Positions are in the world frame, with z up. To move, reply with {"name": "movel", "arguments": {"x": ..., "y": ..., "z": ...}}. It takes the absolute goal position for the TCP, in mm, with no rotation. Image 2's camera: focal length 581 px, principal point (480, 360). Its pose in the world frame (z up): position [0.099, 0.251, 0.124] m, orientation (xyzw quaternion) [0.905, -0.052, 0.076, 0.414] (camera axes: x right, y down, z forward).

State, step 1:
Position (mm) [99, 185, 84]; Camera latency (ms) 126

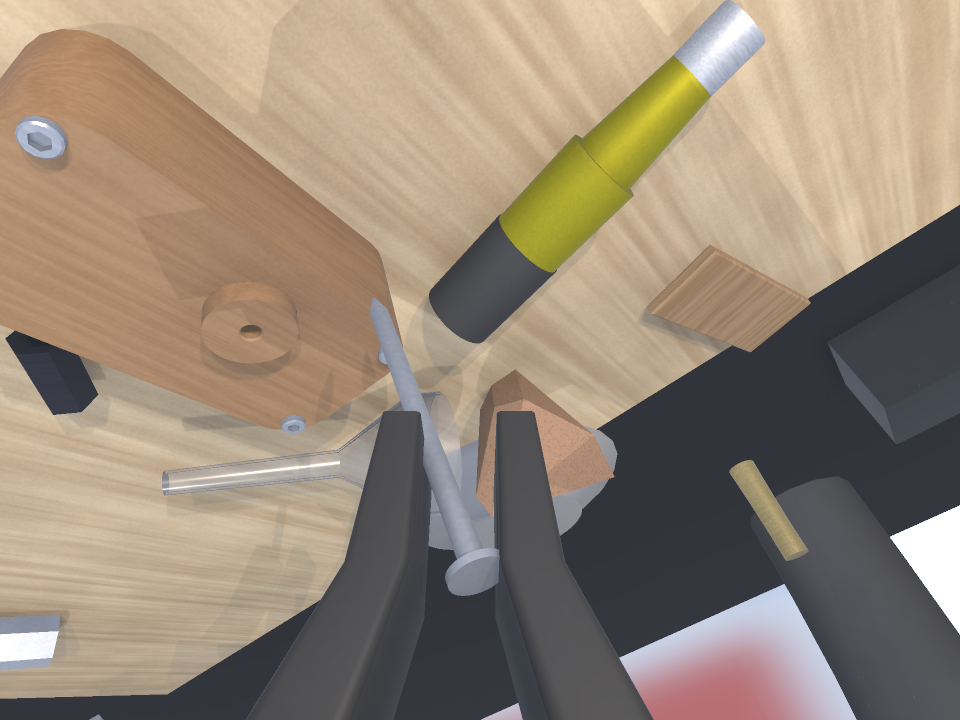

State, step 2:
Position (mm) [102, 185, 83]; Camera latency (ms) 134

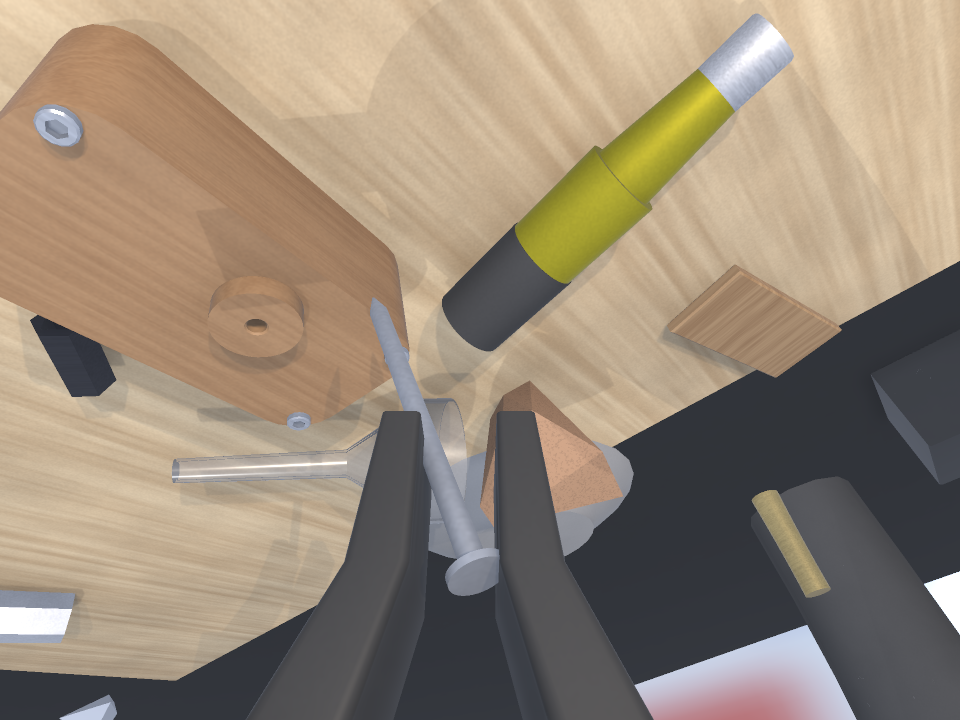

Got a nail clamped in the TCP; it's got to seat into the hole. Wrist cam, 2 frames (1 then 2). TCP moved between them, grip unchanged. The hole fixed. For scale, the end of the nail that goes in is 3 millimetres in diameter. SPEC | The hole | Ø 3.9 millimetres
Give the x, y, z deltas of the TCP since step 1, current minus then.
[3, 0, -1]

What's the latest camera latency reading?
134 ms

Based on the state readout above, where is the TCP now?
[102, 185, 83]
